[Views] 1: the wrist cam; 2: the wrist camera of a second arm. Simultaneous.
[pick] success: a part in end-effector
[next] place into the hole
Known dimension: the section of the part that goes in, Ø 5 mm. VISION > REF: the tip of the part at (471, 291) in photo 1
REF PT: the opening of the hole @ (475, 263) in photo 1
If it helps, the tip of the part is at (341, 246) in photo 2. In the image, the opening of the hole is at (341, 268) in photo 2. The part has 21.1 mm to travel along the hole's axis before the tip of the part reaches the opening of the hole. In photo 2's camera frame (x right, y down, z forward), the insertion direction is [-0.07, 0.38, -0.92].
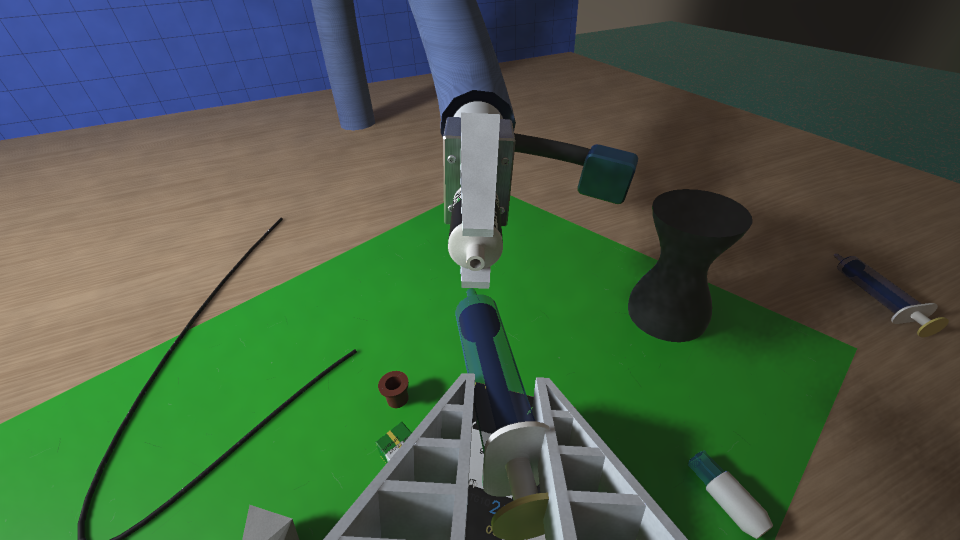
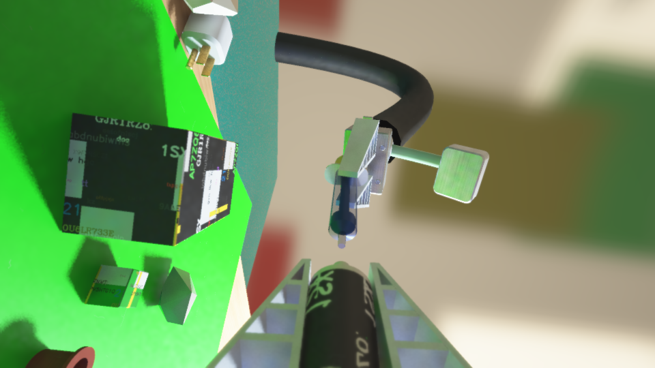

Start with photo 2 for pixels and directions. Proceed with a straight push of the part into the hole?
No. Swing the part's tail end 10° away from the camera, pivoting on its tip. Move the part 1.7 mm towards the camera. Then push it straight in.
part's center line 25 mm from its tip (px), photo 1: (481, 331)
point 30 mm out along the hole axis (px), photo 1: (474, 304)
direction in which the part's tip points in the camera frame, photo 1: [-0.19, -0.57, 0.80]
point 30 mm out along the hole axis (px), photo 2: (342, 234)
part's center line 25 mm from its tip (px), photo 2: (343, 217)
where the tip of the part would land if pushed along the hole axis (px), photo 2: (340, 271)
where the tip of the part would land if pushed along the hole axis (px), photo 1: (471, 264)
